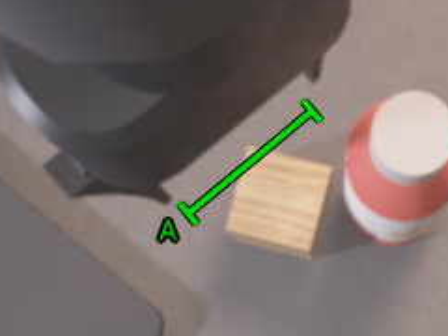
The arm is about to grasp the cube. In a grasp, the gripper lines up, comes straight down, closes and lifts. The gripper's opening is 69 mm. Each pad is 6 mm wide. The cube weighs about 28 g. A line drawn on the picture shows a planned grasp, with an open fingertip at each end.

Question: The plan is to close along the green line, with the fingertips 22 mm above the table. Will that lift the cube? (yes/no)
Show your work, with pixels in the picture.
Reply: Open fingertips: (188, 213) and (311, 111)
Way in: clear.
The fingers overlap it by 13 mm from their tips.
They meet a corner or a slope.
That's too steep for friction to hold.
Answer: no
